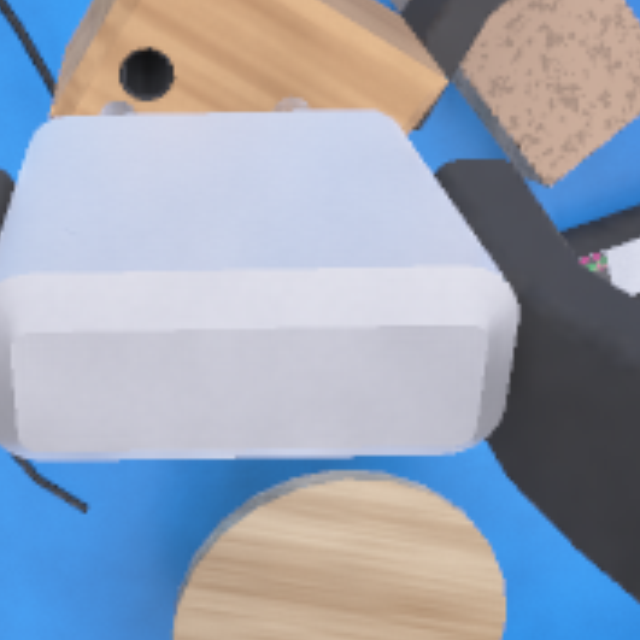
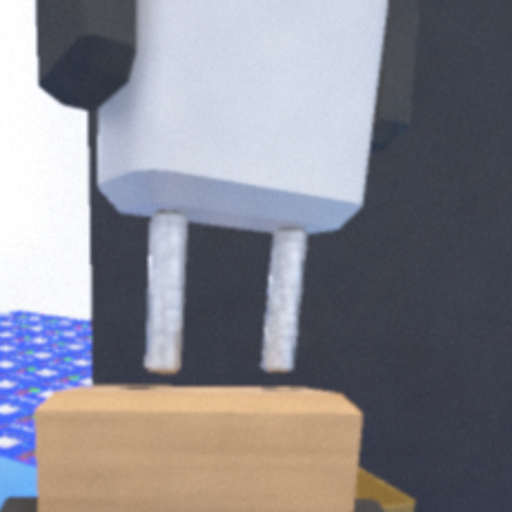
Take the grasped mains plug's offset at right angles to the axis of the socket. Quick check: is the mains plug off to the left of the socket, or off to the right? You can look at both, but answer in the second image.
It's off to the right.

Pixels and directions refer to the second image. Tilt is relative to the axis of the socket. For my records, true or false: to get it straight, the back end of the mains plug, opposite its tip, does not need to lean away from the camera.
False

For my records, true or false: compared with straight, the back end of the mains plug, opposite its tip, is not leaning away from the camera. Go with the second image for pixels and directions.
True

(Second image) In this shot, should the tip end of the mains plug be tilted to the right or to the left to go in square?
It should be tilted to the right.

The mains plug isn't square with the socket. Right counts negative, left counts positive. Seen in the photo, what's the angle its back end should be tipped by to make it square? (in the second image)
2°
